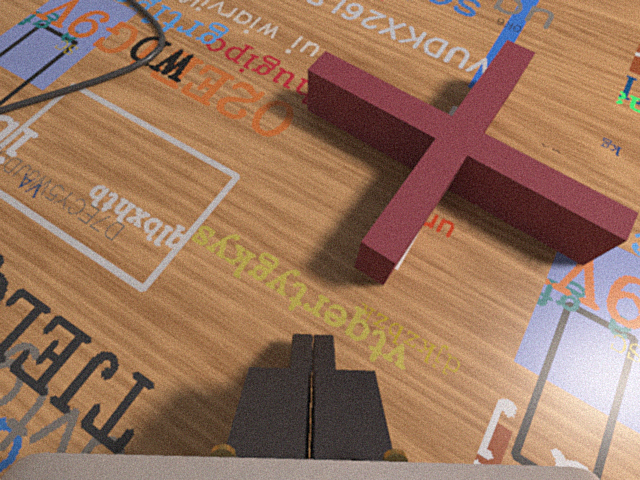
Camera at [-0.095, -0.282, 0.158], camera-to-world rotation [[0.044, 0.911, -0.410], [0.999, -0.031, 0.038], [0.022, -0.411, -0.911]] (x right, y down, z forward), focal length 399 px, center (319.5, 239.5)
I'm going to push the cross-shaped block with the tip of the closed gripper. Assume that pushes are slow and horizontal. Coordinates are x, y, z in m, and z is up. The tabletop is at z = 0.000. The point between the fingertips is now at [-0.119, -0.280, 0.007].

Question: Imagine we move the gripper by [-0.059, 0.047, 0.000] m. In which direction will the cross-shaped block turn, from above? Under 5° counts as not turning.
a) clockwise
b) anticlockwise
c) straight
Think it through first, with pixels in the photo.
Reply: The push goes from [312, 347] to [416, 203].
In the photo, it goes mostly up.
The center of mass is at [449, 154]. Projected to the push's height, it's at [445, 162].
The push's line passes through the center of mass.
Pushing up, through the center of mass, slides it with almost no turn.
Answer: c

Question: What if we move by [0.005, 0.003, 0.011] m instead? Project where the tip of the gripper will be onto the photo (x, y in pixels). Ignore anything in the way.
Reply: [321, 356]

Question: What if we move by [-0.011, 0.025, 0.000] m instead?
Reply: [375, 314]
